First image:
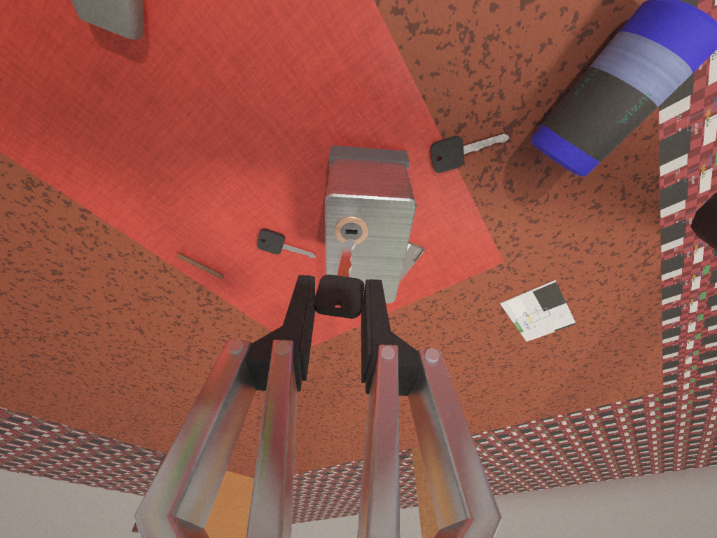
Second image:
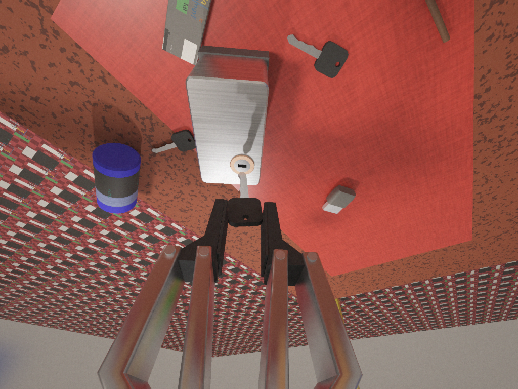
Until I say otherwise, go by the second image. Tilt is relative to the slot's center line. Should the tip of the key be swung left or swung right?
It should be swung right.
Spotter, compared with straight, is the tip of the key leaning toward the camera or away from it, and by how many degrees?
Away from the camera, 3°
